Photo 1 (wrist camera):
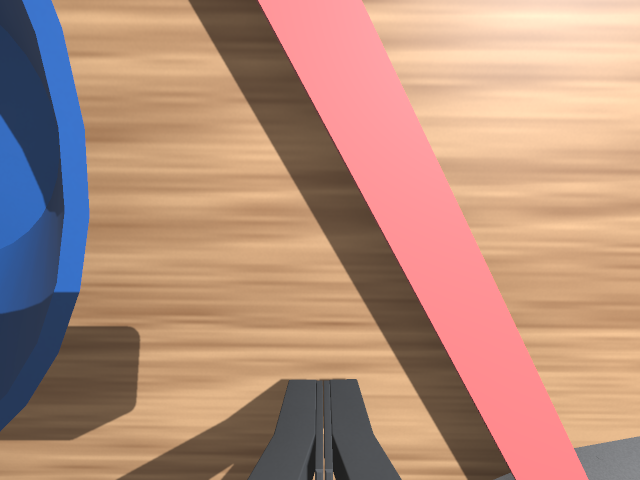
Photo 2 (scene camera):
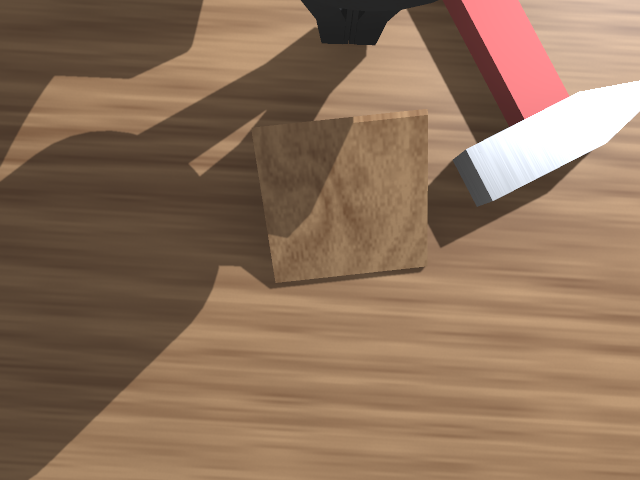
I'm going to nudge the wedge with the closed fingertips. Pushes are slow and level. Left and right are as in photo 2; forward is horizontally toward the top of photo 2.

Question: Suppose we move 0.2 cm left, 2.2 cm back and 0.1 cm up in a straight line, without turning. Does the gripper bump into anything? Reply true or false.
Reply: false

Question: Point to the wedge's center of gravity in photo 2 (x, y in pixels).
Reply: [342, 184]
